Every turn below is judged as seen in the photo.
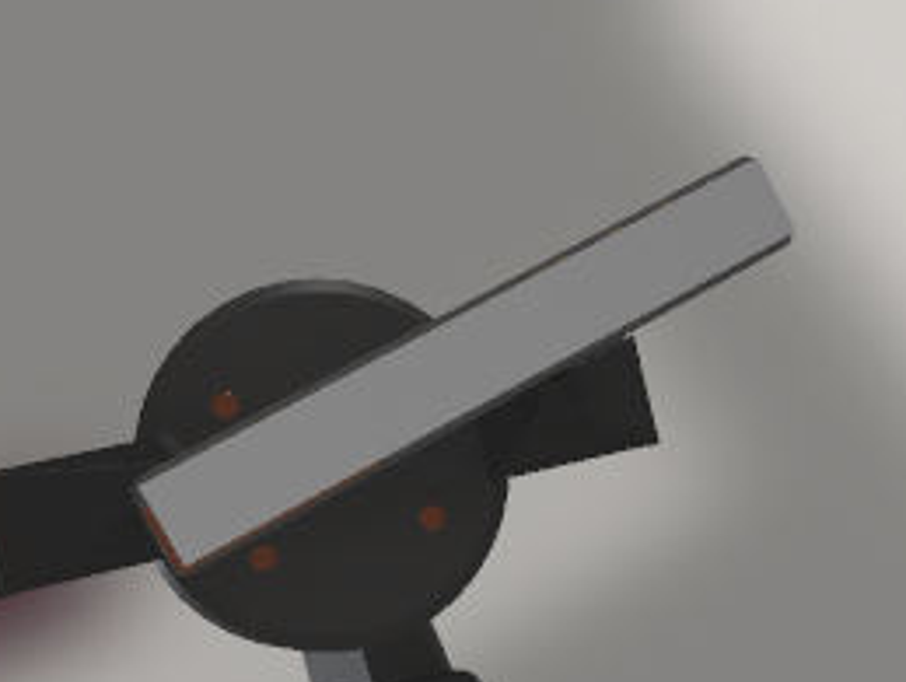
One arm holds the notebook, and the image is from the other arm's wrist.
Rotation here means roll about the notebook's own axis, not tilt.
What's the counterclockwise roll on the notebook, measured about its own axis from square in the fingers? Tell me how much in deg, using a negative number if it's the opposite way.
16
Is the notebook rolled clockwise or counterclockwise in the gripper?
counterclockwise
